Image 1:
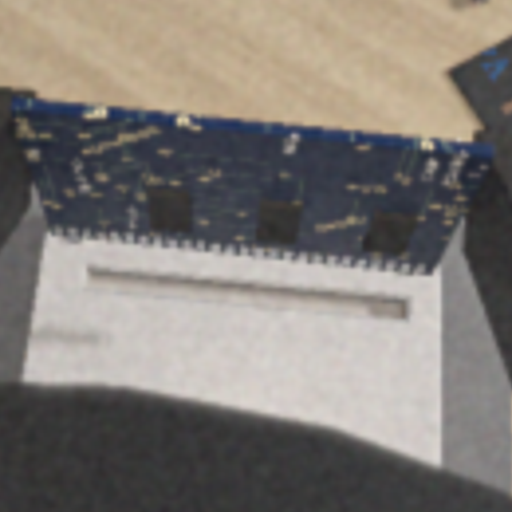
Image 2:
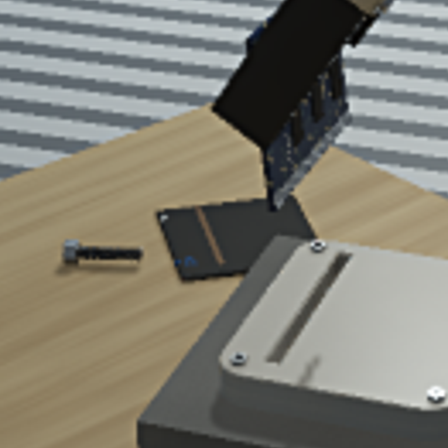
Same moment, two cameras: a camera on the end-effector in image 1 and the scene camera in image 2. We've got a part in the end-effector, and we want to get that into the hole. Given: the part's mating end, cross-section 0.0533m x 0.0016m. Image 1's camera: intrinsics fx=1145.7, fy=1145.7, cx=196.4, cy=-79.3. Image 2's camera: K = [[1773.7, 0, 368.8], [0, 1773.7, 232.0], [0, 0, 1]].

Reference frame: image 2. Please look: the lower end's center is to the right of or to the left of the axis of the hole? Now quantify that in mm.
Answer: right, 0.5 mm
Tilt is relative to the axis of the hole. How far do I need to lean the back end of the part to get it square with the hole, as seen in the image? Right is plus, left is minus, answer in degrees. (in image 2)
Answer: 7°
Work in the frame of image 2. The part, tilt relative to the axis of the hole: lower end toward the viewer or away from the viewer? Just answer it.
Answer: toward
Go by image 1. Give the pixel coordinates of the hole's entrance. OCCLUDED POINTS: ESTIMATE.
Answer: [244, 292]
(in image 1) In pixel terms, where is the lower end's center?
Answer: [240, 250]
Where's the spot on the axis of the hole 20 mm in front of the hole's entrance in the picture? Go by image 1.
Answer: [243, 271]
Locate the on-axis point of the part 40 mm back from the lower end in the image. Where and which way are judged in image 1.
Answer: [249, 132]
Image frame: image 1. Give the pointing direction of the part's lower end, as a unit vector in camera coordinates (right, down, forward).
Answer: [0.01, 0.57, 0.82]
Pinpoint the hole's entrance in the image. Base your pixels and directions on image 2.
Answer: [310, 304]
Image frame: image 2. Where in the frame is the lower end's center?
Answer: [312, 165]
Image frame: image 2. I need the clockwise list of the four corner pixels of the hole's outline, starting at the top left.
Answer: [338, 252], [350, 254], [279, 362], [266, 359]
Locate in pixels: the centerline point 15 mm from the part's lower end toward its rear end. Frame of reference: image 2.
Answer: [304, 107]
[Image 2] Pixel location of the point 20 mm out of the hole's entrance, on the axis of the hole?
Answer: [310, 234]
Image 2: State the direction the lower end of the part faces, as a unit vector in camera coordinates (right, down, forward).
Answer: [0.10, 0.90, 0.42]
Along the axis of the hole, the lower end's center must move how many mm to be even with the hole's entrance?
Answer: 39.2 mm
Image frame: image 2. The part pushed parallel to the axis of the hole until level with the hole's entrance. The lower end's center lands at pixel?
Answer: [312, 305]
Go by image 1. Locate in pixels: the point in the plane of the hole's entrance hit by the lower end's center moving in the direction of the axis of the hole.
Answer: [241, 296]
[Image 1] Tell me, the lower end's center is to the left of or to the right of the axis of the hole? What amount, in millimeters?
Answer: left, 0.5 mm
